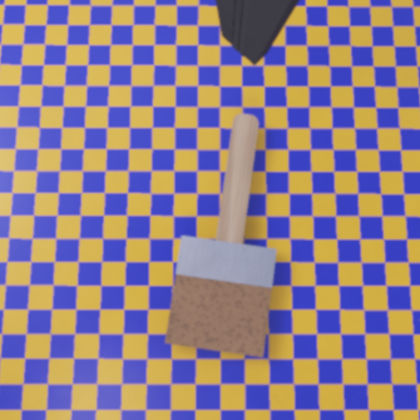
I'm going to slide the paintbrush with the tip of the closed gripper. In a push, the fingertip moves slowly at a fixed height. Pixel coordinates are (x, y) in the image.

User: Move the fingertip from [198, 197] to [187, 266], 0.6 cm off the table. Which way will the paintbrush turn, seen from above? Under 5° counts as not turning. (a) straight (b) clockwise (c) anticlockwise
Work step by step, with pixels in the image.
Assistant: In the image, it goes mostly down.
The center of mass is at [226, 257].
The push's line passes left of the center of mass.
Pushing down, left of the center of mass, turns it counterclockwise.
Answer: c
